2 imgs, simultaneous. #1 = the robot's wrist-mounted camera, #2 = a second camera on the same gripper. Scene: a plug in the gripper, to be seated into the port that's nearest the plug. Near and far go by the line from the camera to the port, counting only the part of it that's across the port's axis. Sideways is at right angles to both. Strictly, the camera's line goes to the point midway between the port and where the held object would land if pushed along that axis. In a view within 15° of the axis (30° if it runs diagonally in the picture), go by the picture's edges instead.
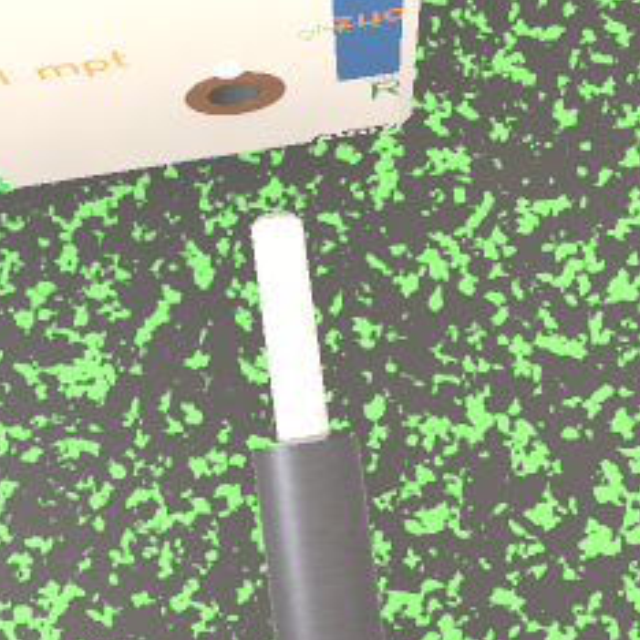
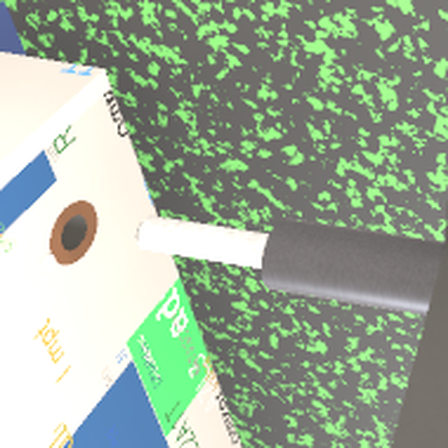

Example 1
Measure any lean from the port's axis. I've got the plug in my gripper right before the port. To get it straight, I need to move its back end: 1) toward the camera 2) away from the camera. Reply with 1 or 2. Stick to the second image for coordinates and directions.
1

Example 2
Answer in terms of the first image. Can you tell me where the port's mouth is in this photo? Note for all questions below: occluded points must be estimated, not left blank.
(235,94)

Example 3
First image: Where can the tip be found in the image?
(275,216)

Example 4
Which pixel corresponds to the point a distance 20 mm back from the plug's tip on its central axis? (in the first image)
(308,470)

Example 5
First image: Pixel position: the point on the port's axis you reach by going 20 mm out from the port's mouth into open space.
(273,341)

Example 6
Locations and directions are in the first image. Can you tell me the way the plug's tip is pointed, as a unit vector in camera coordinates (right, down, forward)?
[-0.13, -0.99, 0.07]

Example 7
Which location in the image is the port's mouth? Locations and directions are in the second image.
(74,232)

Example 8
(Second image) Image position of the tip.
(143,231)

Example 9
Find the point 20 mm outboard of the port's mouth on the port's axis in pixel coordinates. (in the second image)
(211,263)

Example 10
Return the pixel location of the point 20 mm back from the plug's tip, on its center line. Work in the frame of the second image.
(294,255)

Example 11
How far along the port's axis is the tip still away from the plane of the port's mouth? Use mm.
10 mm

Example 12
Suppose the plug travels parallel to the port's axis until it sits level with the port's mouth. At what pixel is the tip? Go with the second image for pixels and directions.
(76,217)

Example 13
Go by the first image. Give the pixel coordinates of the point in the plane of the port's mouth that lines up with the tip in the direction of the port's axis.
(256,96)
